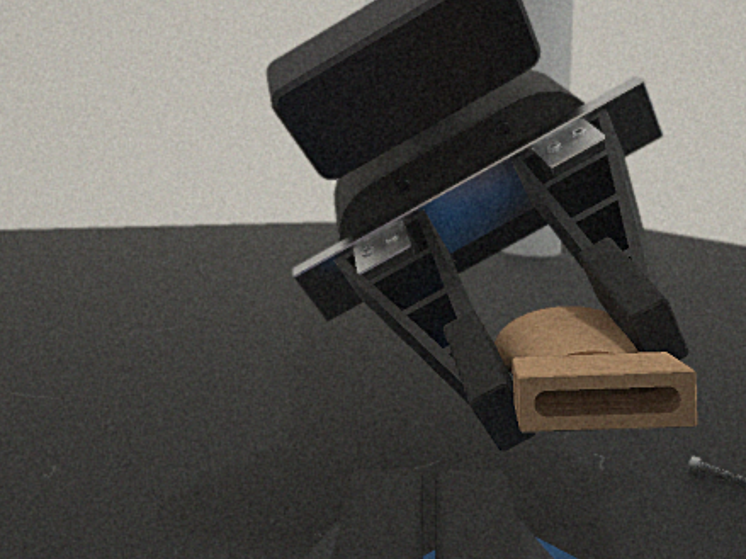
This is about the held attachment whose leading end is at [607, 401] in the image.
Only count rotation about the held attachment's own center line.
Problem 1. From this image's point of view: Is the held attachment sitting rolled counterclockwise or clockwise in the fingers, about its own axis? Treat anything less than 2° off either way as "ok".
clockwise

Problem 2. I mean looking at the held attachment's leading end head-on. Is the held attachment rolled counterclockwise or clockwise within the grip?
clockwise
